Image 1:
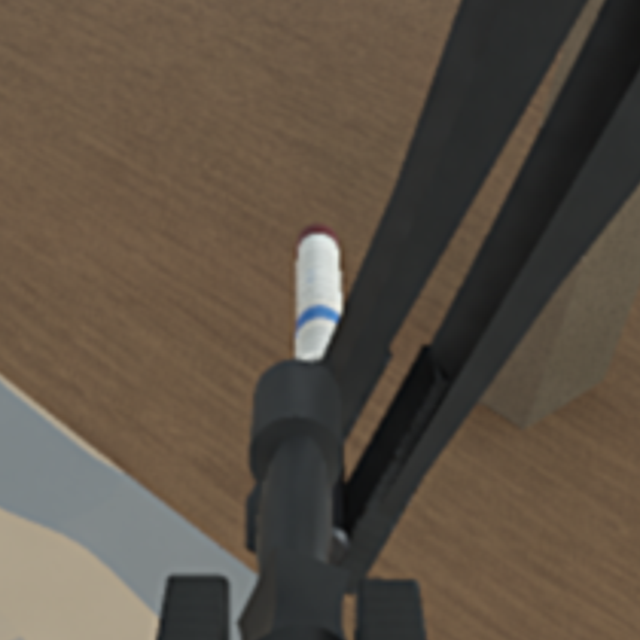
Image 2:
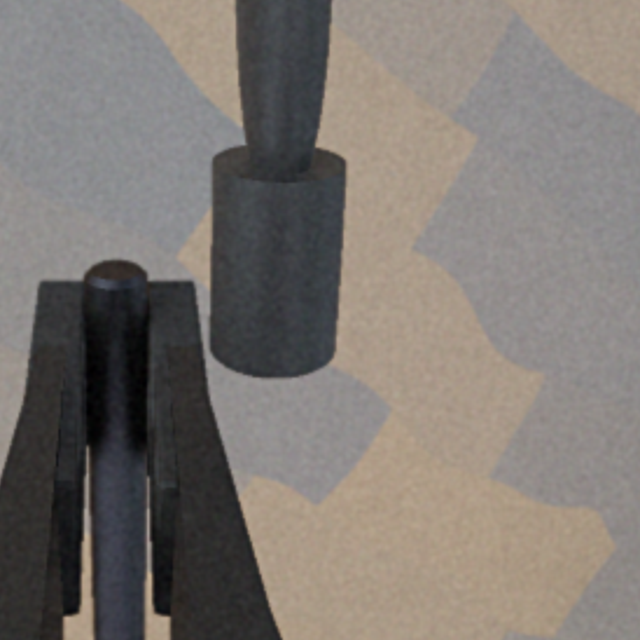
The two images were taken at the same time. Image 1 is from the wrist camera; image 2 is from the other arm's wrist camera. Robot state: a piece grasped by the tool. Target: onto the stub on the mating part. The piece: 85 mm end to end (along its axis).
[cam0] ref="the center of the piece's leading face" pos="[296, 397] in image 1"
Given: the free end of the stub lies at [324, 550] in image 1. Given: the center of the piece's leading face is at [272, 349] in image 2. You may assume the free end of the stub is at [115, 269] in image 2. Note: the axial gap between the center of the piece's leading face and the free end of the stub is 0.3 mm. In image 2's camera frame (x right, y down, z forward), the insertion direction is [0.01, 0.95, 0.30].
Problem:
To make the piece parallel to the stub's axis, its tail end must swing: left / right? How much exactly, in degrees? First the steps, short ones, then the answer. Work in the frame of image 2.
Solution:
Leading end at [272, 349]
30 mm back along its center line: [282, 32]
If it were straight, that would be at [286, 33]
The difference has a component of 3.6 px left
At about 11.63 px/mm, that's 3.6 / 11.63 = 0.3 mm
Its tail end leans asin(0.3 / 30) = 1° that way, so its leading end points right
Answer: 1 deg right
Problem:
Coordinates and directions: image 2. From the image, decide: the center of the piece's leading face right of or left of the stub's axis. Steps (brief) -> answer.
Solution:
Leading end at [272, 349], stub at [115, 269]
Gap along the axis ≈ 0.3 mm
Pushed straight on, it lands at [272, 352]
Its miss has a component of 157.3 px right
Scale that way ≈ 9.72 px/mm
Offset = 157.3 / 9.72 = 16.2 mm
Answer: right
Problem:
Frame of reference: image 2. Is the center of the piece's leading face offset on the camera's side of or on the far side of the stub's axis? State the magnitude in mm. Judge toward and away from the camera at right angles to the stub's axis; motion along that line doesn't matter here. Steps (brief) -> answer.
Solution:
Image 2: leading end at [272, 349], stub at [115, 269]
Image 1: leading end at [296, 397], stub at [324, 550]
Let g be the gap along the axis, d the offset away from image 2's camera, and s the offset to the right in image 2
s ≈ 16.2 mm
In image 2 it looks -7.8 mm out along the axis: 0.91 g + 0.4 d - 0.03 s = -7.8
In image 1 it looks -3.4 mm across the axis (right is positive): -0.54 d - 0.84 s = -3.4
Solving: g = 0.3 mm, d = -18.9 mm
Answer: 18.9 mm to the camera's side
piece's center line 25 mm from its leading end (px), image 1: [295, 484]
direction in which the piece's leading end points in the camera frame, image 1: [0.02, -0.42, 0.91]
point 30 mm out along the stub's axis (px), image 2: [113, 0]
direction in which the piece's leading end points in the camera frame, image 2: [0.02, 0.96, 0.28]
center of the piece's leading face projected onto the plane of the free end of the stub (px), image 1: [296, 396]
